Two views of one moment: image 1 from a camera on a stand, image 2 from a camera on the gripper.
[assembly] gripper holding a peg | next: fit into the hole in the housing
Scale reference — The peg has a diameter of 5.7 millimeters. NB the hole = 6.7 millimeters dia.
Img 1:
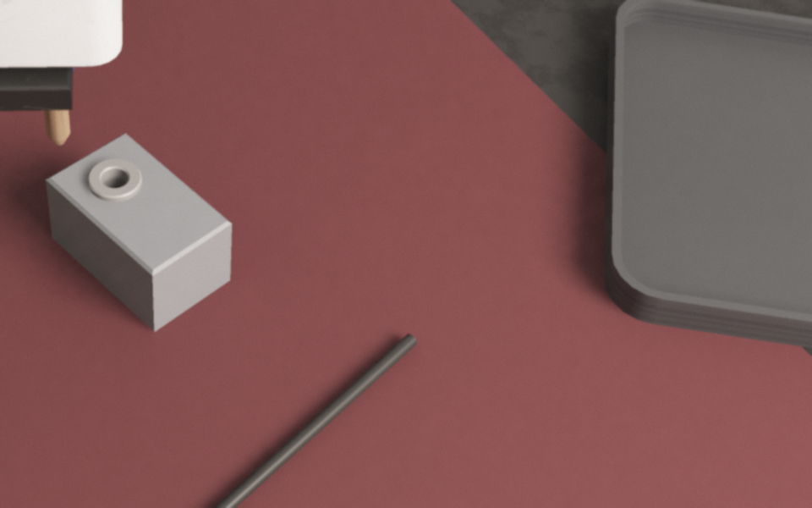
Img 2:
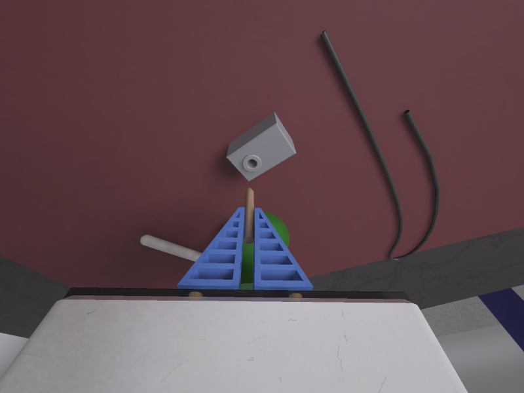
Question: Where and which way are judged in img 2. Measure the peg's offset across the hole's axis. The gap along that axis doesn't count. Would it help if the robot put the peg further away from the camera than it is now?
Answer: No
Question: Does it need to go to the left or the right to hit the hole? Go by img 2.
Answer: right
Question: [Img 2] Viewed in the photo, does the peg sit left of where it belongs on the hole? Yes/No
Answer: Yes
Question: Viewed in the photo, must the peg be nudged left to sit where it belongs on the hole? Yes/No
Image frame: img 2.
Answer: No
